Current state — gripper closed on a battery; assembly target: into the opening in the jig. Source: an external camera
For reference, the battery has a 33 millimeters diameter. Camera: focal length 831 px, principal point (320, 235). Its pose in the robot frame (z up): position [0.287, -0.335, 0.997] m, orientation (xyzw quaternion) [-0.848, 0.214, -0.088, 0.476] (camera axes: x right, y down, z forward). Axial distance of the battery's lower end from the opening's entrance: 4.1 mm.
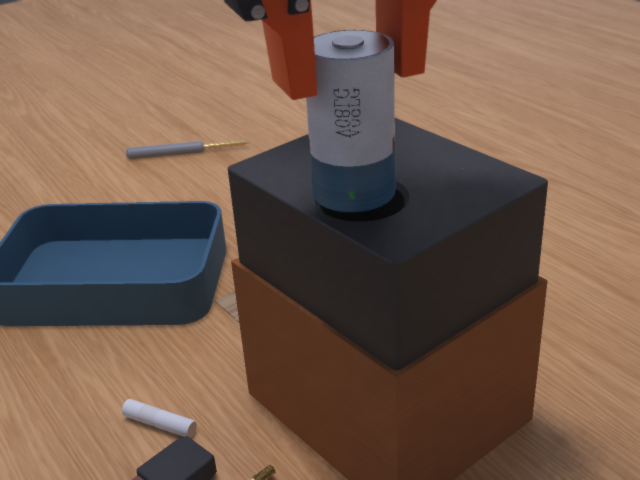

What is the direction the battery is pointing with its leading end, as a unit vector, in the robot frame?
[0.00, 0.00, -1.00]
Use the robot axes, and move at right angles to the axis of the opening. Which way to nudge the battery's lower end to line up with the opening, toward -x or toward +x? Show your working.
Move to the right ≈ 3.1 mm, along [0.88, -0.47, 0.00]
Move further from the camera ≈ 2.7 mm, along [0.47, 0.88, 0.00]
x: 3.1 × 0.88 + 2.7 × 0.47 = 4.0 mm
Answer: +x
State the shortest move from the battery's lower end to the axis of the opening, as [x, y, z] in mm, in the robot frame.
[4.0, 1.0, 0.0]
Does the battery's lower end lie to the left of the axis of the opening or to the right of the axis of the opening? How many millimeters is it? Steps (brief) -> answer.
Leading end at (353, 191), opening at (361, 197)
Gap along the axis ≈ 4.1 mm
Pushed straight in, it lands at (354, 200)
Its miss has a component of 7.7 px to the left
Scale that way ≈ 2.48 px/mm
Offset = 7.7 / 2.48 = 3.1 mm
Answer: left, 3.1 mm
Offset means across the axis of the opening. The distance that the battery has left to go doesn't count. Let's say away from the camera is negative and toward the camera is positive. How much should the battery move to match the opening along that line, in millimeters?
-2.7 mm
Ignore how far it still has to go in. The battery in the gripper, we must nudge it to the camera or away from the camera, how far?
Away from the camera, 2.7 mm.
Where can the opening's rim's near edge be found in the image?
(362, 218)
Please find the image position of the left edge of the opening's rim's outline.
(319, 198)
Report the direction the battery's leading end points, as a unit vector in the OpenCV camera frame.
[0.06, 0.85, 0.53]
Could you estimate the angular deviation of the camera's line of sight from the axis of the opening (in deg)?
60°
